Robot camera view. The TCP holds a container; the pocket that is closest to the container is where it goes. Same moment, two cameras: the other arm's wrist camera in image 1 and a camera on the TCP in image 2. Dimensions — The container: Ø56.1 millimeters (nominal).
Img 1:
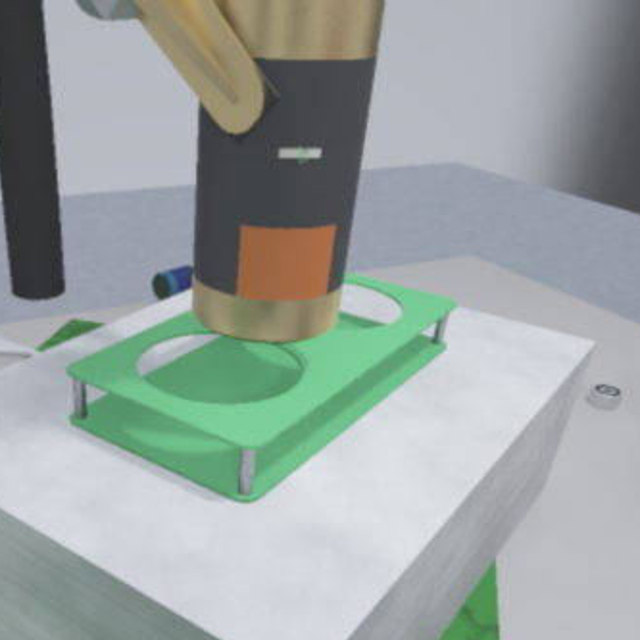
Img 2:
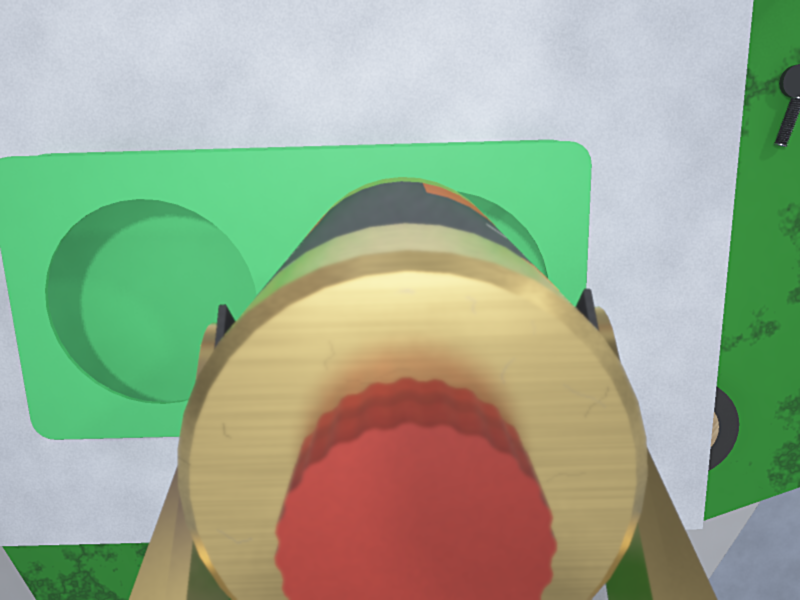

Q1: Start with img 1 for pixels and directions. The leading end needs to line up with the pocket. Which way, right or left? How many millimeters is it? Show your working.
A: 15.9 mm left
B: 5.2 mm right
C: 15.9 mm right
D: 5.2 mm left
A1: Leading end at (263, 315), pocket at (219, 364)
Gap along the axis ≈ 19.7 mm
Pushed straight in, it lands at (259, 362)
Its miss has a component of 39.8 px right
Scale that way ≈ 2.51 px/mm
Offset = 39.8 / 2.51 = 15.9 mm
Answer: A
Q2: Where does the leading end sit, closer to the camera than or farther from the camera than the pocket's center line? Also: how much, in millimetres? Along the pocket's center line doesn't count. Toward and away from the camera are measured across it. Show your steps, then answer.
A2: Img 1: leading end at (263, 315), pocket at (219, 364)
Img 2: leading end at (403, 278), pocket at (442, 297)
Let g be the gap along the axis, d the offset away from img 1's camera, and s the offset to the right in img 1
s ≈ 15.8 mm
In img 1 it looks 19.4 mm out along the axis: 0.9 g + 0.43 d - 0.01 s = 19.4
In img 2 it looks -9.1 mm across the axis (right is positive): -0.94 d - 0.33 s = -9.1
Solving: g = 19.8 mm, d = 4.1 mm
Answer: farther, 4.1 mm
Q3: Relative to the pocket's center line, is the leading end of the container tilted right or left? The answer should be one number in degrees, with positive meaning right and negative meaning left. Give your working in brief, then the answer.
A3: Leading end at (263, 315)
50 mm back along its center line: (276, 180)
If it were straight, that would be at (276, 180)
The difference has a component of 0.0 px left
At about 2.88 px/mm, that's 0.0 / 2.88 = 0.0 mm
Its back end leans asin(0.0 / 50) = 0° that way
Answer: 0
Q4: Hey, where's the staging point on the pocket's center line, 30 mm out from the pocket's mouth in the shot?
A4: (223, 291)
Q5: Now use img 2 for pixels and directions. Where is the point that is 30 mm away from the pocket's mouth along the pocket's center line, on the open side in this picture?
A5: (450, 325)
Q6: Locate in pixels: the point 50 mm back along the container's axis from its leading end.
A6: (405, 331)
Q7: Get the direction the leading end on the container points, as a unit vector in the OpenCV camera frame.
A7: [0.00, -0.25, 0.97]
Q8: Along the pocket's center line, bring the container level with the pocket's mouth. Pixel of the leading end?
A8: (403, 264)
